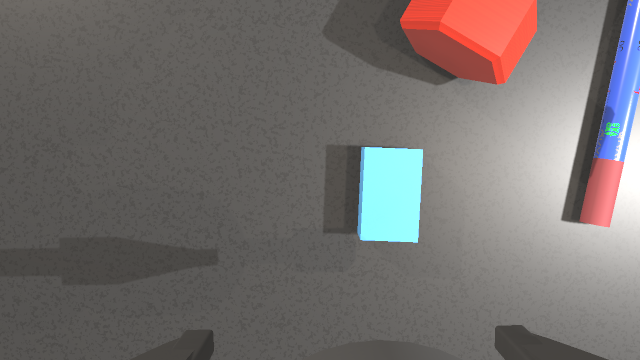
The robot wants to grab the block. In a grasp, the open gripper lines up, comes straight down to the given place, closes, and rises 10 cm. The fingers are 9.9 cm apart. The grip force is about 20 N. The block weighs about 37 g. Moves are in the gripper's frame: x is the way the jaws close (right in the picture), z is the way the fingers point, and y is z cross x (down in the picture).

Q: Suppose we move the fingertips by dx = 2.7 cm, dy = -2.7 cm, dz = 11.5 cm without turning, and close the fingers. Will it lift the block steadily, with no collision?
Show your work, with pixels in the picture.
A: Open fingertips: (302, 214) and (466, 212)
Their height above the table: 1.3 cm
Way in: clear.
The fingers overlap it by 0.9 cm from their tips.
Width at the pads: 3.3 cm
Once gripped, the pads press on it head-on.
Weight: about 37 g
Center of mass: (388, 193), 1.2 cm horizontally from the middle of where it's gripped
The pads can hold that.
Answer: Yes
